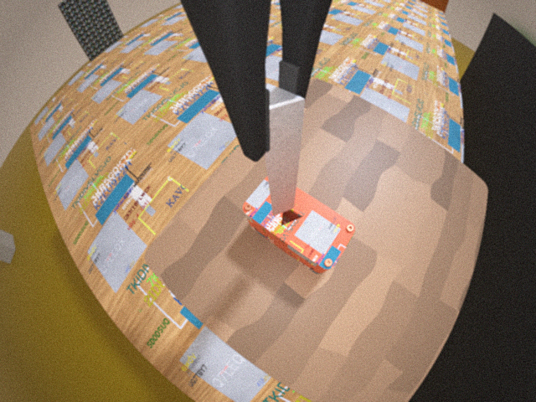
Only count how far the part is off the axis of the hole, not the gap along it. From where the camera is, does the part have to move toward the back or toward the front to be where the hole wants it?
back
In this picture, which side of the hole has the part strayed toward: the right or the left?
It has strayed toward the left.
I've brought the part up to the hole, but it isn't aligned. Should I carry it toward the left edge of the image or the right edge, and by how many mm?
The right edge, 6.0 mm
